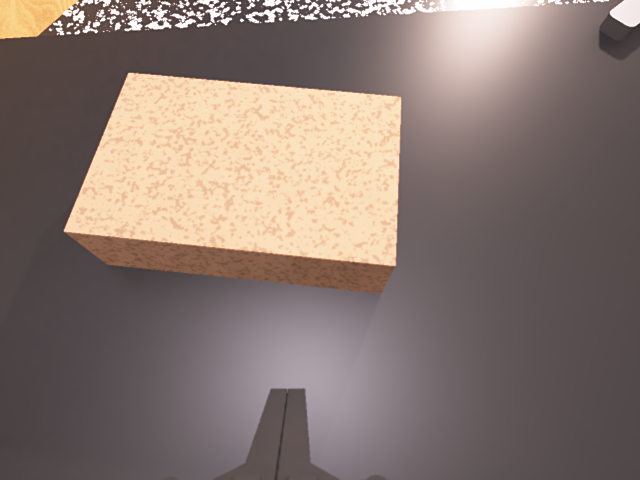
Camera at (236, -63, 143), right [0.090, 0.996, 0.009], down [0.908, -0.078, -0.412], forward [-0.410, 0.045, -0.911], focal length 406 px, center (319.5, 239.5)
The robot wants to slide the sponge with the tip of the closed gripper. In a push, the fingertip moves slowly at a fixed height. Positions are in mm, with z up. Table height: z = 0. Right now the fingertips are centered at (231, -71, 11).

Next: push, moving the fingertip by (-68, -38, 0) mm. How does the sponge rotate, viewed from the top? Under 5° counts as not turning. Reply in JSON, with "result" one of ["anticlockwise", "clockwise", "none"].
{"result": "clockwise"}
